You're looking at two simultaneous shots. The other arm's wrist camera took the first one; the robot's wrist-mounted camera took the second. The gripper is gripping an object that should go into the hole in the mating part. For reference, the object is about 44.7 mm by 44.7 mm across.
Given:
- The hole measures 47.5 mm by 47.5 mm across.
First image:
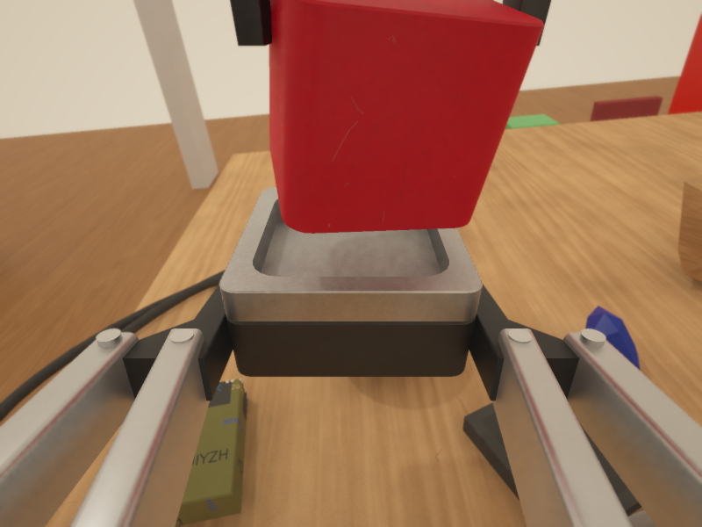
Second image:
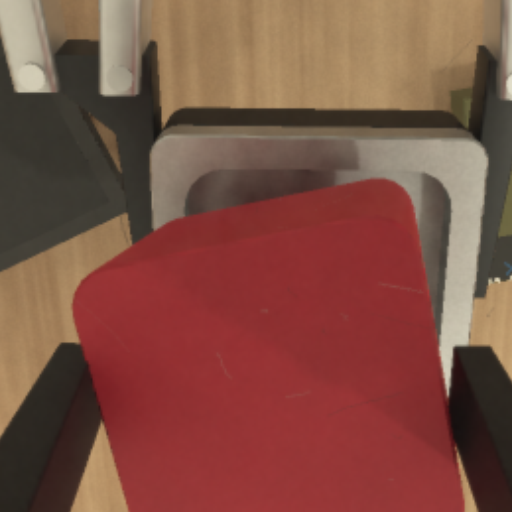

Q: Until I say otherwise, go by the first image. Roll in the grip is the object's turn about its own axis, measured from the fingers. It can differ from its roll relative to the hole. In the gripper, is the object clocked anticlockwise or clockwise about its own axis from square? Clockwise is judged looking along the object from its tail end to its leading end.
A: anticlockwise

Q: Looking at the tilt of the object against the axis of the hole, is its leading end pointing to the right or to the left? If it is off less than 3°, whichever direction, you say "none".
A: left

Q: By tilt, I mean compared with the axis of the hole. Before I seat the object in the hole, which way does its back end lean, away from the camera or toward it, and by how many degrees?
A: Toward the camera, by 7.8 degrees.

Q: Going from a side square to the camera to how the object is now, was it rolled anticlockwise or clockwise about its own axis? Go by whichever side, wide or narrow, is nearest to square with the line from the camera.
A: anticlockwise

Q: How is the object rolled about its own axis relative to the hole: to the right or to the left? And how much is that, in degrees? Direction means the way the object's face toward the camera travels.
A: right, 13.3°

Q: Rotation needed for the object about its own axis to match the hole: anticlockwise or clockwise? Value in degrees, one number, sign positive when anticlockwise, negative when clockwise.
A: -13.3
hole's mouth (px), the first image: [351, 227]
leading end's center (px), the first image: [362, 179]
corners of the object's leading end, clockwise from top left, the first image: [268, 140], [414, 142], [478, 228], [284, 235]
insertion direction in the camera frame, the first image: [0.00, 0.84, 0.54]
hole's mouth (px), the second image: [316, 296]
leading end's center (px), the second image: [301, 326]
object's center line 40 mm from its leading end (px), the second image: [271, 407]
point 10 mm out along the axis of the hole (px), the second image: [318, 317]
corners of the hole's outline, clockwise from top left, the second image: [182, 168], [455, 171], [433, 410], [191, 409]
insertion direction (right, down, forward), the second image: [-0.02, -0.42, 0.91]
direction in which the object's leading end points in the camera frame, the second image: [0.10, -0.29, 0.95]
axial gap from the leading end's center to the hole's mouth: 13.8 mm
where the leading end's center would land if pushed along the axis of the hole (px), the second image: [299, 297]
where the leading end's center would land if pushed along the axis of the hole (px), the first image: [361, 227]
